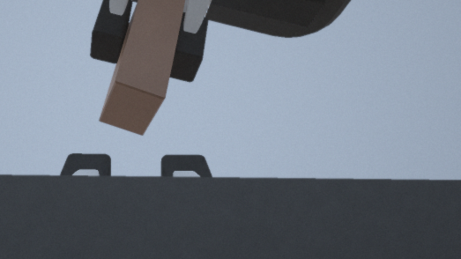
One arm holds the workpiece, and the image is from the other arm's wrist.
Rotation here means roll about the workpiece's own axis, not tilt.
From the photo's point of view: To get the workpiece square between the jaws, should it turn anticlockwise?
yes
